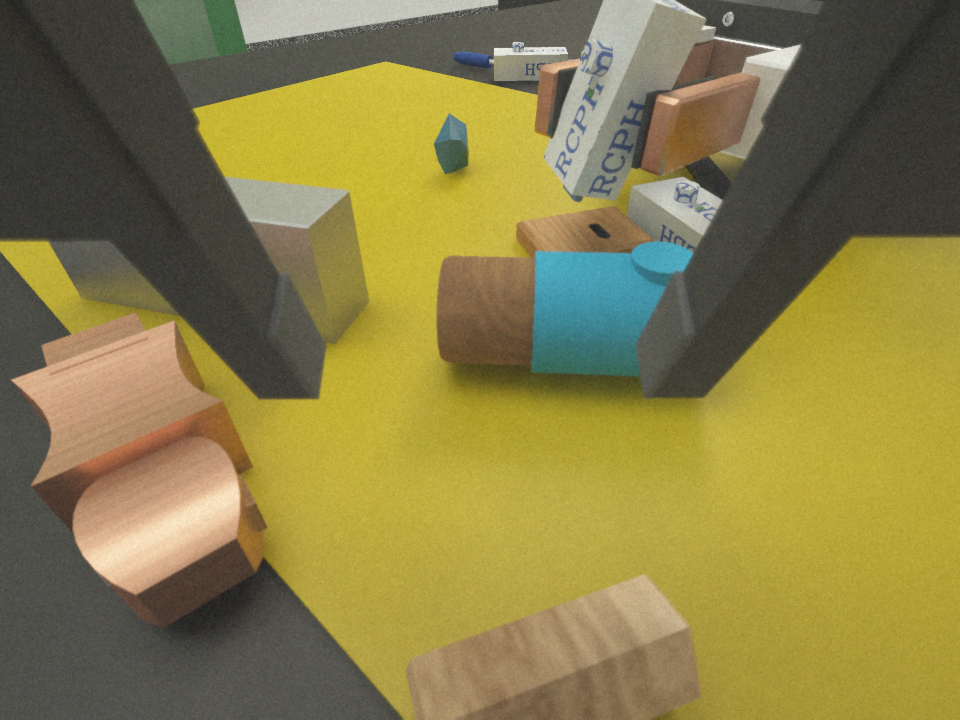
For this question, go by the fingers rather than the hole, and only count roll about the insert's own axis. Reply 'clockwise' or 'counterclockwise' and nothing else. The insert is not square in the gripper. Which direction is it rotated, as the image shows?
clockwise
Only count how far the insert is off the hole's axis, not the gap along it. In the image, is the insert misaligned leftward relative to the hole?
Yes
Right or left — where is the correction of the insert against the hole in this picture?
Right
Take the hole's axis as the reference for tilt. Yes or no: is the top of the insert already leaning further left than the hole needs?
no
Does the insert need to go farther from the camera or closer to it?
Farther from the camera, by 14.0 mm.
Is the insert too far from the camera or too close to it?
Too close to the camera, by 14.0 mm.
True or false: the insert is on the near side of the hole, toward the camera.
True
